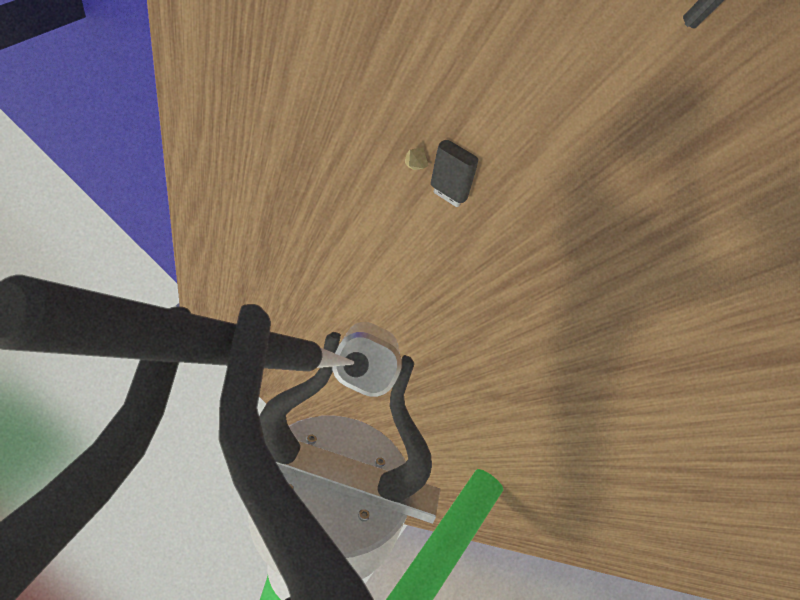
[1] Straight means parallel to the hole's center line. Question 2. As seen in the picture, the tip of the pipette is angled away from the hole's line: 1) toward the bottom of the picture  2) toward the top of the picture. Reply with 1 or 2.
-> 1

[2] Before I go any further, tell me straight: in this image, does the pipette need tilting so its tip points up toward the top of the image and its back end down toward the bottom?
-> Yes

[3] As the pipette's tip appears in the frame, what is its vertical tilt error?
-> Tip tilted down

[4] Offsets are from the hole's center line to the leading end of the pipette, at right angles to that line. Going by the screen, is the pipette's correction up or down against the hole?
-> The correction is down on the screen.

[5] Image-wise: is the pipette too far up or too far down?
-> Too far up

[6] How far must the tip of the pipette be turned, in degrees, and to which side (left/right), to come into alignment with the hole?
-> 14 degrees, left
